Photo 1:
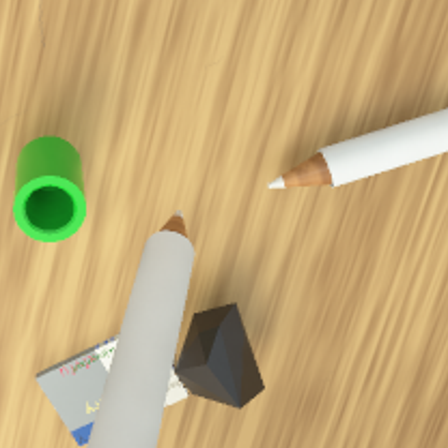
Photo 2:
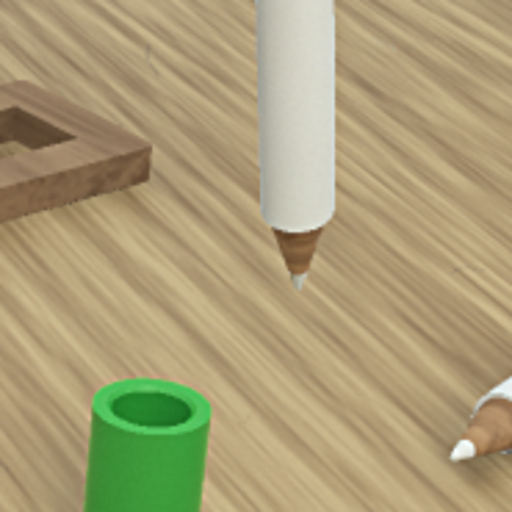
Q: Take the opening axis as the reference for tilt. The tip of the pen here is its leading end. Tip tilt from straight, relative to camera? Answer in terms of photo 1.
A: 6° toward the camera.

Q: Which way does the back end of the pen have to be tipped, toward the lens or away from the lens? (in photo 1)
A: Toward the lens

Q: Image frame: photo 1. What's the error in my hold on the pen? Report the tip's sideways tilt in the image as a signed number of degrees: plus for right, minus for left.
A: 17°

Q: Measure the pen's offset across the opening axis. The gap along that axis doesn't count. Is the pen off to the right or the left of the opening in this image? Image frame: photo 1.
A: The right

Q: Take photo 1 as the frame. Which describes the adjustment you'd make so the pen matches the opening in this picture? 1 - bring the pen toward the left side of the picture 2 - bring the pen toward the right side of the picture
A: 1

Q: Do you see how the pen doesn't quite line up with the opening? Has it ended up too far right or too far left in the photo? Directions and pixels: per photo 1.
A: It's ended up too far right.
